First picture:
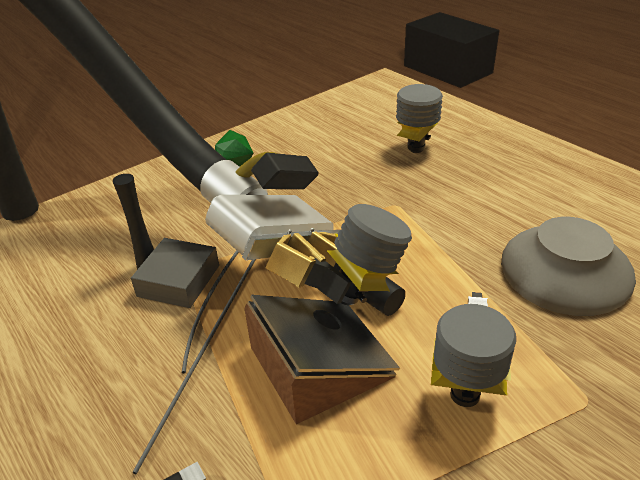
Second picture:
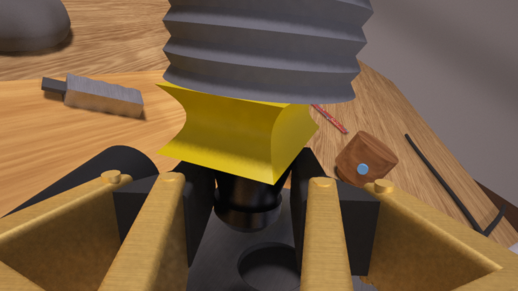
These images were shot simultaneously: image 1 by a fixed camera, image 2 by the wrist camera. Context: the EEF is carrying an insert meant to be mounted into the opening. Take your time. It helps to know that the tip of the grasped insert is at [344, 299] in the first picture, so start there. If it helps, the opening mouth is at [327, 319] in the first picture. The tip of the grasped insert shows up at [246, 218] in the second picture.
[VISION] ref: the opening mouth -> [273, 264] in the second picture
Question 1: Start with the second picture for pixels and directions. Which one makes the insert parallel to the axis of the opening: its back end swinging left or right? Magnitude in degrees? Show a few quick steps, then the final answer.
Tip at [246, 218]
50 mm back along its center line: [260, 81]
If it were straight, that would be at [246, 80]
The difference has a component of 13.7 px right
At about 3.21 px/mm, that's 13.7 / 3.21 = 4.3 mm
Its back end leans asin(4.3 / 50) = 5° that way, so its tip points left
Answer: left, 5°
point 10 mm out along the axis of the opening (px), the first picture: [332, 310]
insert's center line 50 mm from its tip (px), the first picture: [366, 253]
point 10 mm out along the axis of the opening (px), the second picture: [273, 243]
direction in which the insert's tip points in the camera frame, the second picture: [-0.10, 0.93, 0.34]
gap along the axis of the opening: 20.6 mm
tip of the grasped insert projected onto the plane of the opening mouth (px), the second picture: [245, 263]
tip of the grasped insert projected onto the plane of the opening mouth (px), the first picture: [334, 317]
